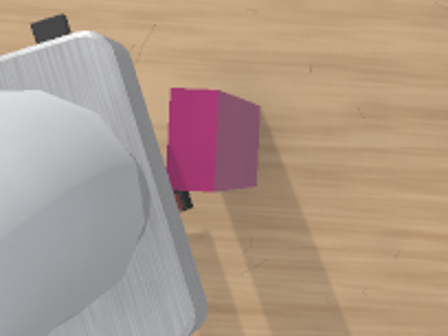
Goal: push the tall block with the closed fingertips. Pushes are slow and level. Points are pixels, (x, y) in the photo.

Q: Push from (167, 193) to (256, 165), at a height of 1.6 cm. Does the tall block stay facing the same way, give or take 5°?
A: No
